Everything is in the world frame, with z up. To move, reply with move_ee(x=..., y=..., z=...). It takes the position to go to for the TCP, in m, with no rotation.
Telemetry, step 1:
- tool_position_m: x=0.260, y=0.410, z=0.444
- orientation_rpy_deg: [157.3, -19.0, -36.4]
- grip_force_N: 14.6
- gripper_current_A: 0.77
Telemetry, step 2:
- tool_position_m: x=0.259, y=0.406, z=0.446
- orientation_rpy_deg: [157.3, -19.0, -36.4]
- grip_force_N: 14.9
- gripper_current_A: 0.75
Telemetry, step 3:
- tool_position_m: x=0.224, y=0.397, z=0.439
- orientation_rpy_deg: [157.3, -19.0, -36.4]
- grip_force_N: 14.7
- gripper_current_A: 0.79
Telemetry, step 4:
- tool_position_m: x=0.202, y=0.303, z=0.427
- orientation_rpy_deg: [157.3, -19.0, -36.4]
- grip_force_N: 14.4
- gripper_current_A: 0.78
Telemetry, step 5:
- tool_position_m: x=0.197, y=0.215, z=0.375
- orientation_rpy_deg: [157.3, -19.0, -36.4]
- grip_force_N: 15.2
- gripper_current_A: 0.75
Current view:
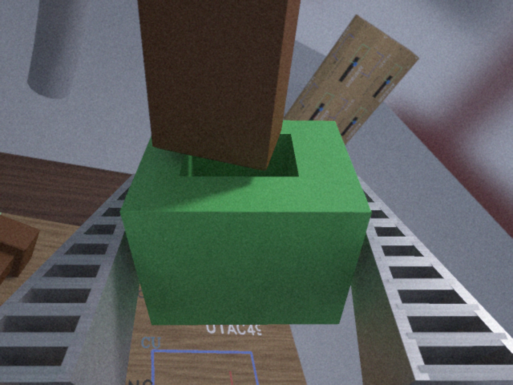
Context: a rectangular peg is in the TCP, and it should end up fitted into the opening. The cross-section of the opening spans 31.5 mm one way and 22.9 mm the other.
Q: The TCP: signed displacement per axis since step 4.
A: x=-0.005, y=-0.088, z=-0.052
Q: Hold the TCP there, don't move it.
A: move_ee(x=0.197, y=0.215, z=0.375)
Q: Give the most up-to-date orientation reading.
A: [157.3, -19.0, -36.4]
